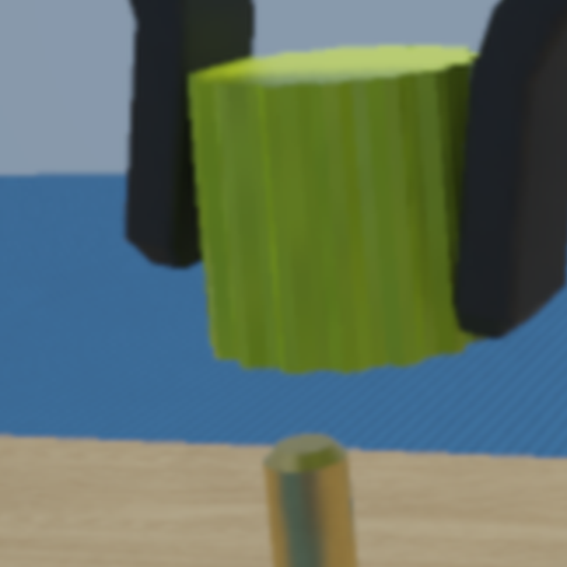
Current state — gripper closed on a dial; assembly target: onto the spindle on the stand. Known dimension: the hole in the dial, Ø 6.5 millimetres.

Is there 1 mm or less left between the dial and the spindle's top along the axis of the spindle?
no
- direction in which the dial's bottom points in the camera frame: [0.07, 1.00, 0.06]
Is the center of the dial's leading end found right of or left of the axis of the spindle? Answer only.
right
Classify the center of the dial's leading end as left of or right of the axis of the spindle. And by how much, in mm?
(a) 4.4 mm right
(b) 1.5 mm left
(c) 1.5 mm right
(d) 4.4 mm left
a
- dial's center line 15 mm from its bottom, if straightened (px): (337, 127)
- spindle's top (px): (304, 443)
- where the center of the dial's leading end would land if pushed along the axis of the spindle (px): (364, 435)
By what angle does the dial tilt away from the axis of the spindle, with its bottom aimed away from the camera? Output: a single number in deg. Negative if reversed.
-1
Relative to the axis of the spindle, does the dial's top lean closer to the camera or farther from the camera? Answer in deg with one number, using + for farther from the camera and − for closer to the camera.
1
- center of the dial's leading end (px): (355, 333)
